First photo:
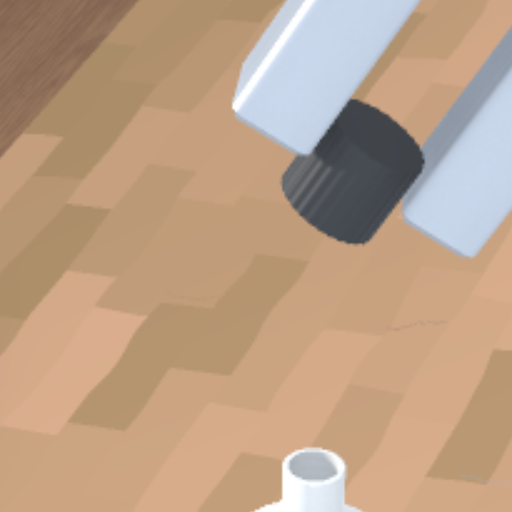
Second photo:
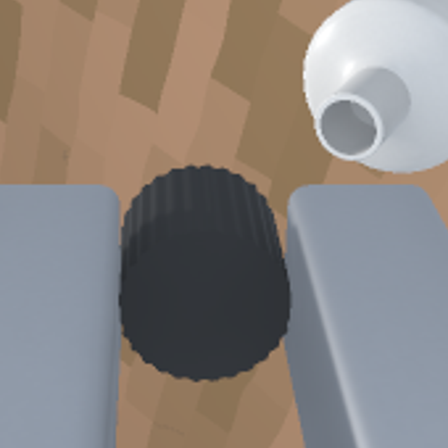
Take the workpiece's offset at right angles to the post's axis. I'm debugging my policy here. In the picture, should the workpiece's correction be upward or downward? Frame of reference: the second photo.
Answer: Downward
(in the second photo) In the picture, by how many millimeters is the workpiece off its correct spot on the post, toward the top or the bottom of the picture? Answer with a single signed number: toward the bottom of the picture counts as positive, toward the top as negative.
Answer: -5.2 mm
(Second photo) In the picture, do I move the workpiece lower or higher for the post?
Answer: Move it lower in the picture.
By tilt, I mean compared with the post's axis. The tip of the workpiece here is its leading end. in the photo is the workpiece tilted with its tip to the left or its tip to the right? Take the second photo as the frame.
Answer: left
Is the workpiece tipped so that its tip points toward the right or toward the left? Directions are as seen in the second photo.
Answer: Its tip points toward the left.
